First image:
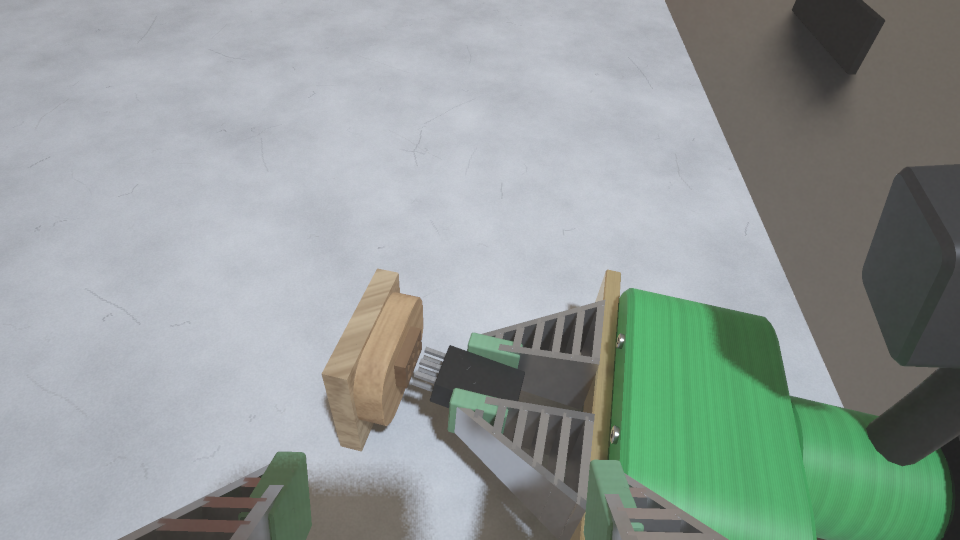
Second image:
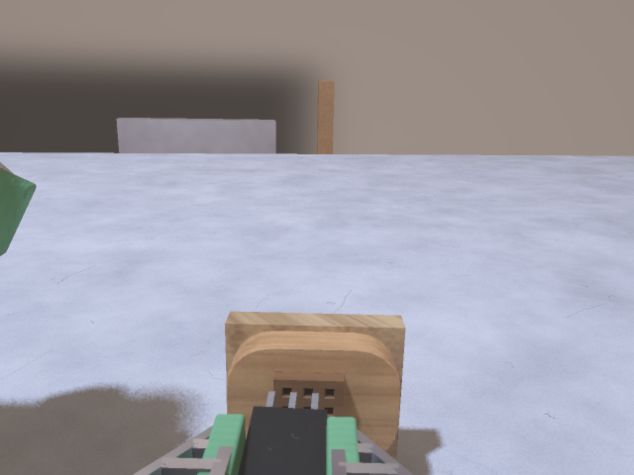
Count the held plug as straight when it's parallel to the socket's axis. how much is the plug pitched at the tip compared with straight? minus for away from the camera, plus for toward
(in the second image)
+10°

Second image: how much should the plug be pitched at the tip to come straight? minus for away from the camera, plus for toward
-10°

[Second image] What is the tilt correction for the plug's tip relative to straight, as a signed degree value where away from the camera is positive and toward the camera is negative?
+10°

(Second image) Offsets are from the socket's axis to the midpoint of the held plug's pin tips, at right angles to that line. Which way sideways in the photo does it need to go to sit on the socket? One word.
right

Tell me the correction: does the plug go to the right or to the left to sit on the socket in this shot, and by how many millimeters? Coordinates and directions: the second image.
To the right, 3 millimeters

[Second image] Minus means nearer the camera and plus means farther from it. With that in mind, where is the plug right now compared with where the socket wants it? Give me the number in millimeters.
-1 mm

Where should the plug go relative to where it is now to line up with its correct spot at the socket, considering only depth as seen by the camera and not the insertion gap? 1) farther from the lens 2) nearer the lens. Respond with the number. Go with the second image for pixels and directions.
1
